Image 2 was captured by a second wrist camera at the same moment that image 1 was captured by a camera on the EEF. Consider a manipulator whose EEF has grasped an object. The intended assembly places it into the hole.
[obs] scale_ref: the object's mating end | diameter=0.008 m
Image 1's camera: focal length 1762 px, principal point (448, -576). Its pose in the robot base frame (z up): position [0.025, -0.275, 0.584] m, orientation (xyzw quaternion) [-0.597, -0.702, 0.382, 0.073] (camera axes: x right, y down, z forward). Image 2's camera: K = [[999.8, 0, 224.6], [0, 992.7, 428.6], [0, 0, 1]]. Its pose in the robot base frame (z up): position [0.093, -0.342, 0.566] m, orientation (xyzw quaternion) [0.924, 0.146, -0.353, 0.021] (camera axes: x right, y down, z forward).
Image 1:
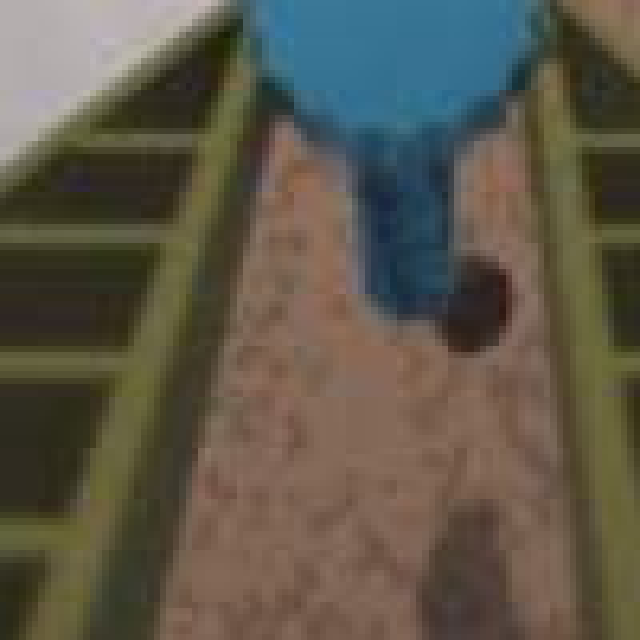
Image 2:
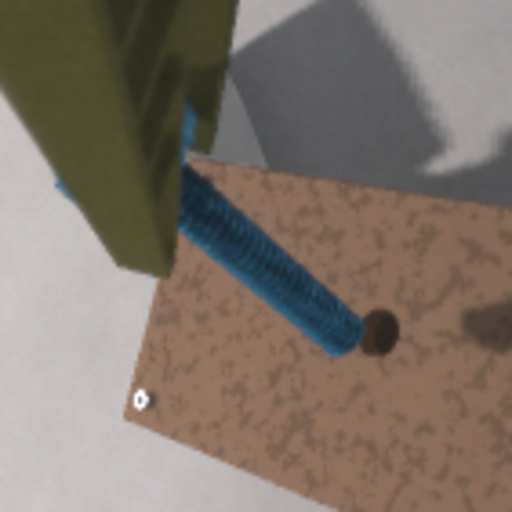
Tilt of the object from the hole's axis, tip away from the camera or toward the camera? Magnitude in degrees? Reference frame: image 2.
toward, 8°
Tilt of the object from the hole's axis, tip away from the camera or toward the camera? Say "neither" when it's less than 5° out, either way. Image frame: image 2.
toward
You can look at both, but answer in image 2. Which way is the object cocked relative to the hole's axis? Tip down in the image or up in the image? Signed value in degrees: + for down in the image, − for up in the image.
+19
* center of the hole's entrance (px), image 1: (469, 303)
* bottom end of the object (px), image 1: (407, 276)
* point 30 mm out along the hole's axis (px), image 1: (337, 197)
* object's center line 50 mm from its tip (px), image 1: (395, 18)
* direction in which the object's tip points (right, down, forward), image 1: [0.00, 0.69, 0.72]
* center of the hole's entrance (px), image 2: (378, 332)
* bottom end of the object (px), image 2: (345, 336)
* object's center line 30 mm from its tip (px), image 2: (228, 237)
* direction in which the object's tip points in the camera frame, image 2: [0.63, 0.41, 0.66]
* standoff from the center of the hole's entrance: 10.0 mm
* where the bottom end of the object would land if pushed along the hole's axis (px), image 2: (378, 344)
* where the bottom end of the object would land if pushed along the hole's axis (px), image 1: (448, 308)
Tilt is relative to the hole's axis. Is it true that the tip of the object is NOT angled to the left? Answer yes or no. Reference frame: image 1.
no
